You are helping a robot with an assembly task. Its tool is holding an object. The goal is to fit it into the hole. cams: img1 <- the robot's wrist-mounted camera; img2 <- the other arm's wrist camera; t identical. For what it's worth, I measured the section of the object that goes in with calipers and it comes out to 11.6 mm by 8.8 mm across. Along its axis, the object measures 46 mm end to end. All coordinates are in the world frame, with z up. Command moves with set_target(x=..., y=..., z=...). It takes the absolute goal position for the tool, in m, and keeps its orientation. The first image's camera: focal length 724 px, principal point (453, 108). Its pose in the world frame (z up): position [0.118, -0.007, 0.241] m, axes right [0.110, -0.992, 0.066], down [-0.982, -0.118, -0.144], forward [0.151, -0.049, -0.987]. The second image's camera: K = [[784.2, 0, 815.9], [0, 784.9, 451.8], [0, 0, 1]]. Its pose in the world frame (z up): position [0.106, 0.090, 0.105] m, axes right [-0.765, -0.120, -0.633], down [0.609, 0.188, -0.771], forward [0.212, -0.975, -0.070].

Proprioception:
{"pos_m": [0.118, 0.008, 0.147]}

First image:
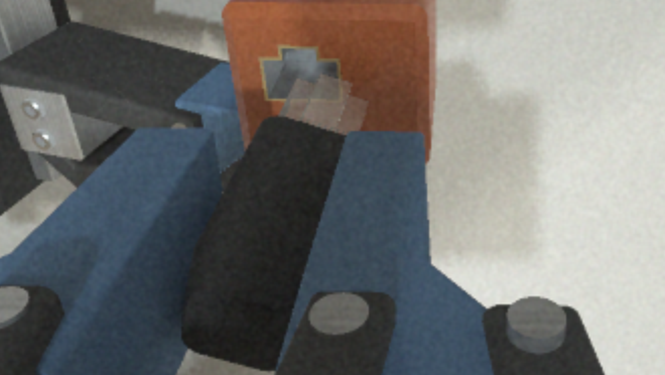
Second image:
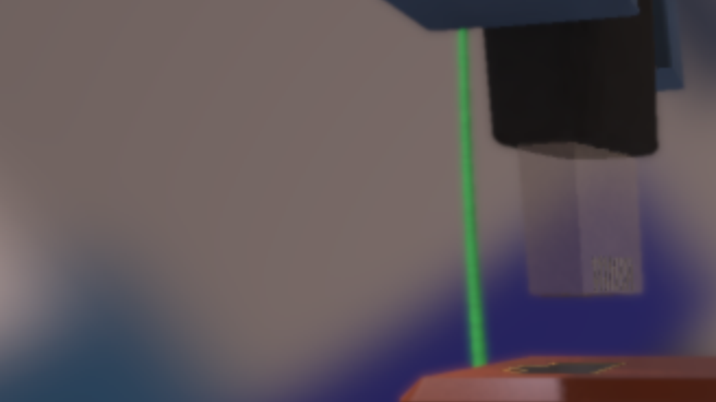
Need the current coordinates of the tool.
[0.118, 0.008, 0.147]
